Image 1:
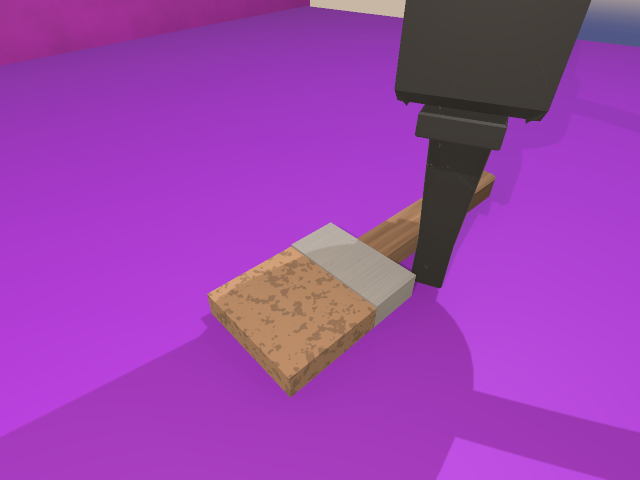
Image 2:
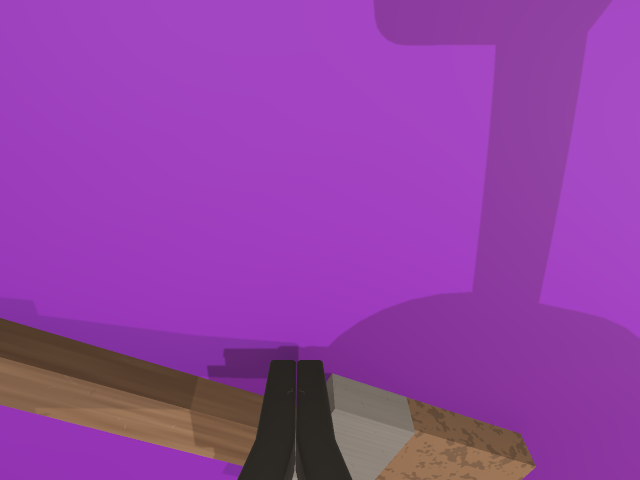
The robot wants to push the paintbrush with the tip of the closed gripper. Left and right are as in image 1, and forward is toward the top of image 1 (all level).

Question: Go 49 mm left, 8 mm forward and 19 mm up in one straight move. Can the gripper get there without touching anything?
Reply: No.
